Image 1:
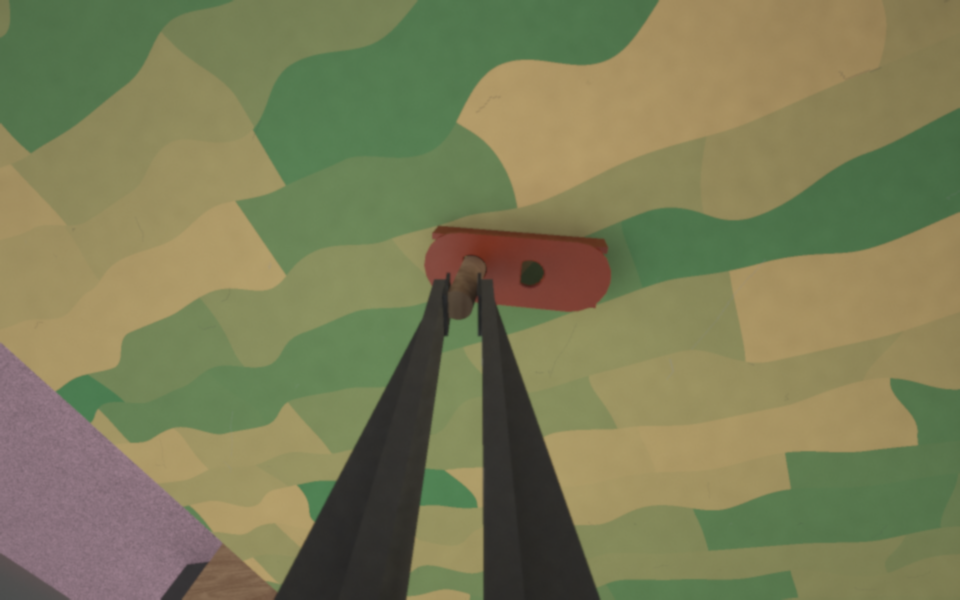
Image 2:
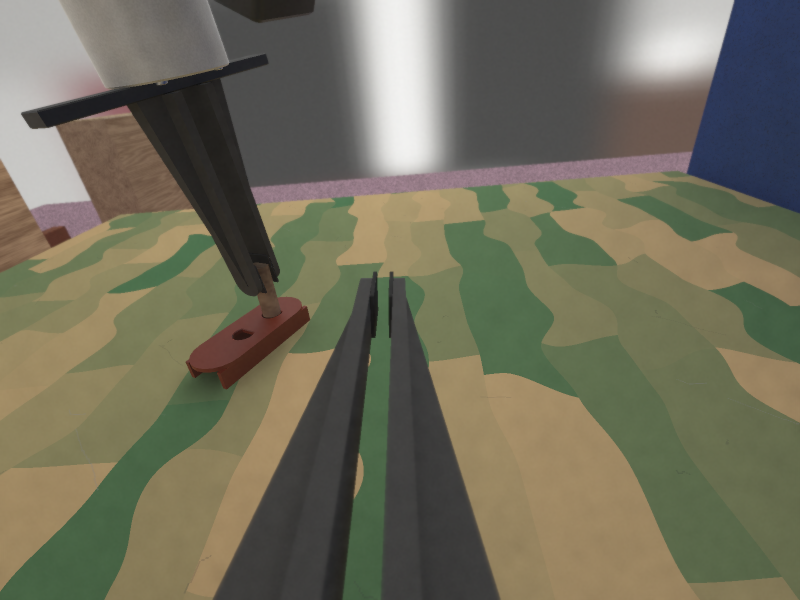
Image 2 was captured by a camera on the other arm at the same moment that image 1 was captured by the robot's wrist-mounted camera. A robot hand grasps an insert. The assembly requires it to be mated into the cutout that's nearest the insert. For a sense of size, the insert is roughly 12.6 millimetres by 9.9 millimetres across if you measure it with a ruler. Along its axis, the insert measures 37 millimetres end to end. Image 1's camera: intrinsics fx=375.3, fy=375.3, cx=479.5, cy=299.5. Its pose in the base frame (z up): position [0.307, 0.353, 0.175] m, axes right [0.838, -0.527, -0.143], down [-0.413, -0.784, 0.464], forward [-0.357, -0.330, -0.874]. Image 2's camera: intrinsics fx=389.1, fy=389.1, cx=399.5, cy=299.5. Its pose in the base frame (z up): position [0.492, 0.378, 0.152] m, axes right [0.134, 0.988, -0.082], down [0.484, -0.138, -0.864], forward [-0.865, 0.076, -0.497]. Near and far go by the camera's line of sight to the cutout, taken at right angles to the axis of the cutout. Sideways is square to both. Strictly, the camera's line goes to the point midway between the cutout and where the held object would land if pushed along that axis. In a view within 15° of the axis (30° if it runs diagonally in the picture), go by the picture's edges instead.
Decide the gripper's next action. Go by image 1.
It's lined up and straight, so push it straight in.
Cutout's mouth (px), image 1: [471, 269]
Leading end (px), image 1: [472, 268]
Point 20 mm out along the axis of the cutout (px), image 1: [464, 287]
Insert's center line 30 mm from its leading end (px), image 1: [460, 297]
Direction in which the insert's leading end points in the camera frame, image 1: [0.14, -0.46, 0.88]
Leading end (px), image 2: [272, 312]
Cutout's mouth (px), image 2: [272, 312]
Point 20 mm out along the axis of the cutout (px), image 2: [264, 287]
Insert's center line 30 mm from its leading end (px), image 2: [261, 274]
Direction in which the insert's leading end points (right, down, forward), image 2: [0.08, 0.86, 0.50]
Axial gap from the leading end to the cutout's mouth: 0 mm
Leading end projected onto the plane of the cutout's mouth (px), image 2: [272, 313]
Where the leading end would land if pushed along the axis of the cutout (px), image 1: [472, 268]
